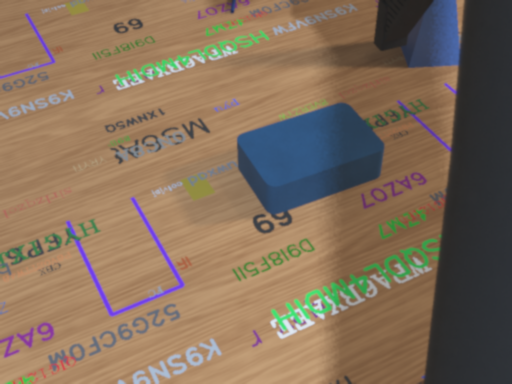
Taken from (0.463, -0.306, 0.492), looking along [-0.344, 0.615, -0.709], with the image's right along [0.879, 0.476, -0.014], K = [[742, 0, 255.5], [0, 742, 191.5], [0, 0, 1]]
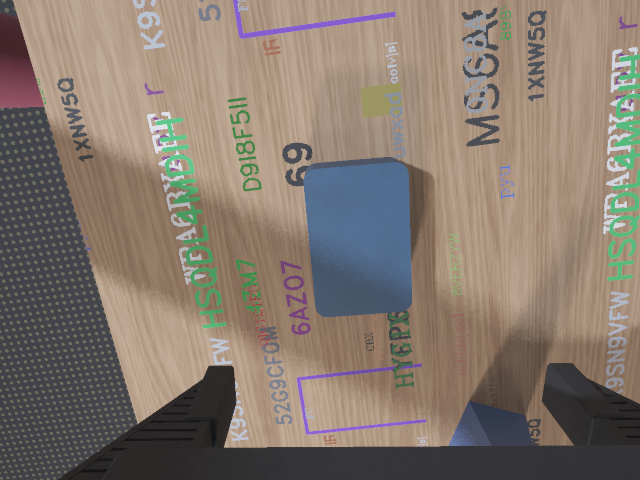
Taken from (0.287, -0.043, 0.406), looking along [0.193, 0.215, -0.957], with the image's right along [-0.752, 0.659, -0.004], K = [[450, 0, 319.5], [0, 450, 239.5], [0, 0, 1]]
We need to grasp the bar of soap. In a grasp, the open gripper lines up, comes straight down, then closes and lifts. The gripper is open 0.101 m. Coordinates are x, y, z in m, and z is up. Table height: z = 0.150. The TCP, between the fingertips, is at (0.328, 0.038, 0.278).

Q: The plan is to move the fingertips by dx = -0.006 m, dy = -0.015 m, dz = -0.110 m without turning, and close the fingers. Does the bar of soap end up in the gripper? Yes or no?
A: Yes

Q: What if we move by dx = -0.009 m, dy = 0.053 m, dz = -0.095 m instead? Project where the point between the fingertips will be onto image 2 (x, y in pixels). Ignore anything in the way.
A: (437, 334)

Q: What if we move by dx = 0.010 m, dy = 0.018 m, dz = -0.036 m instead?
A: (384, 372)

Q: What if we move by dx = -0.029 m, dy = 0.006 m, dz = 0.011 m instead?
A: (484, 363)
